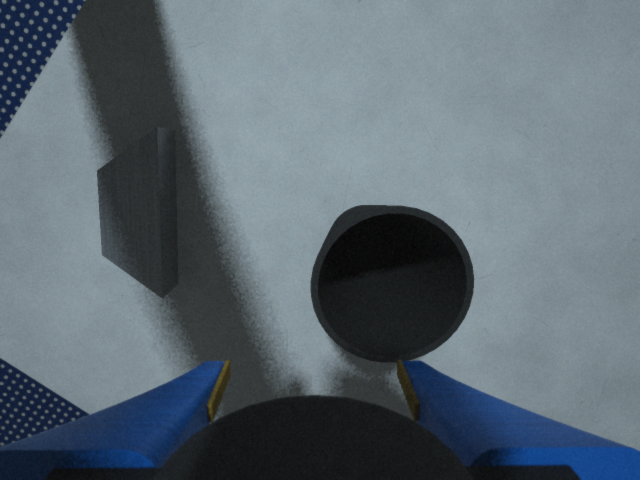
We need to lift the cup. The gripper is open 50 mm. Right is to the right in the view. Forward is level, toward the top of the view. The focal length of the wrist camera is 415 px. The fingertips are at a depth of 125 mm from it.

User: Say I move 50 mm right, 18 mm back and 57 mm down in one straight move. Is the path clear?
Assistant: Yes

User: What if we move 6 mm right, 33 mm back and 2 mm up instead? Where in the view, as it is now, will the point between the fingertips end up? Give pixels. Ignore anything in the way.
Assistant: (334, 467)

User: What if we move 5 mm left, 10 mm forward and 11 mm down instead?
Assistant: (299, 322)

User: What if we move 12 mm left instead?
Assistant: (275, 367)

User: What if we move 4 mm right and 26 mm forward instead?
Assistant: (327, 284)
